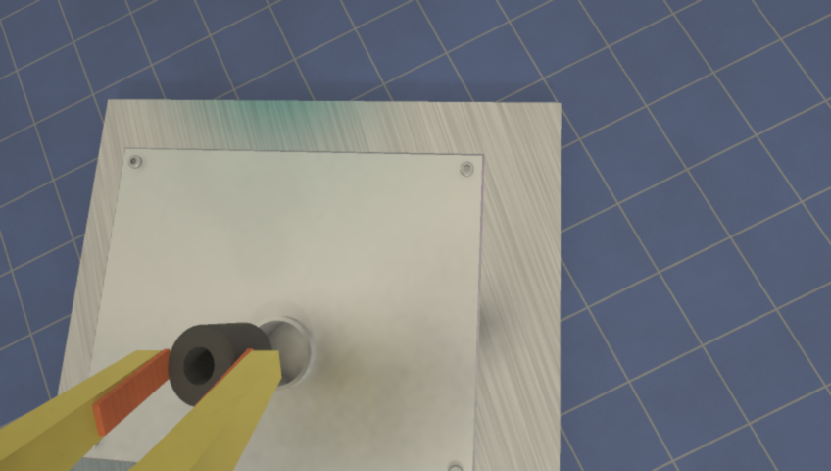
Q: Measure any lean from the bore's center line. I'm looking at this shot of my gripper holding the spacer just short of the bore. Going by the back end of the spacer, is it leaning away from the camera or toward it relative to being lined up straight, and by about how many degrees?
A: Away from the camera, 12°

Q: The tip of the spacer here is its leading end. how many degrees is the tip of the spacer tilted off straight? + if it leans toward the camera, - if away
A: +12°
